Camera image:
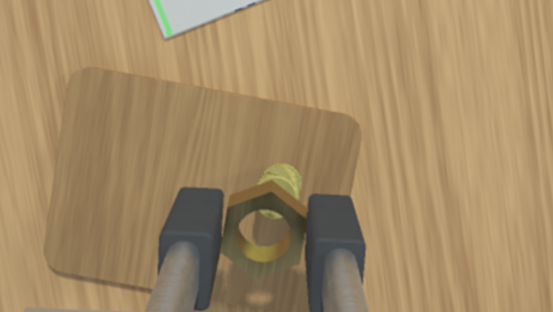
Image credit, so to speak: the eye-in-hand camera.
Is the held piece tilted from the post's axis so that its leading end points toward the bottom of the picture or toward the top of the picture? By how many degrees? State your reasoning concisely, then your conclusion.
Leading end at [264, 221]
10 mm back along its center line: [263, 238]
If it were straight, that would be at [259, 235]
The difference has a component of 3.8 px toward the bottom of the picture
At about 5.01 px/mm, that's 3.8 / 5.01 = 0.8 mm
Its rear end leans asin(0.8 / 10) = 5° that way, so its leading end points toward the top of the picture
Final answer: Up, 5°

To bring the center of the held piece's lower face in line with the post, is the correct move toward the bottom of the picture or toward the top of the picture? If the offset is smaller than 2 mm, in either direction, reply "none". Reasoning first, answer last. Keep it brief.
Leading end at [264, 221], post at [275, 197]
Gap along the axis ≈ 11.2 mm
Pushed straight on, it lands at [269, 209]
Its miss has a component of 11.3 px toward the bottom of the picture
Scale that way ≈ 4.43 px/mm
Offset = 11.3 / 4.43 = 2.6 mm
Final answer: Up

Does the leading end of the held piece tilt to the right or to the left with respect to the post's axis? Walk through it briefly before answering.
Leading end at [264, 221]
10 mm back along its center line: [263, 238]
If it were straight, that would be at [259, 235]
The difference has a component of 4.3 px to the right
At about 5.12 px/mm, that's 4.3 / 5.12 = 0.8 mm
Its rear end leans asin(0.8 / 10) = 5° that way, so its leading end points to the left
Final answer: Left

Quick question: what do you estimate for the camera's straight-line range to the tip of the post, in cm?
17.5 cm

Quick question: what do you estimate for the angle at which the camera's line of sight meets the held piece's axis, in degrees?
19°

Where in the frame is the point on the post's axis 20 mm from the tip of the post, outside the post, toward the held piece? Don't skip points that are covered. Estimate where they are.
[265, 220]

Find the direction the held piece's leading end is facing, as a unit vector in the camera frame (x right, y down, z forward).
[-0.07, -0.19, 0.98]

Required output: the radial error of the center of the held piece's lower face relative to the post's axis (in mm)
2.8 mm
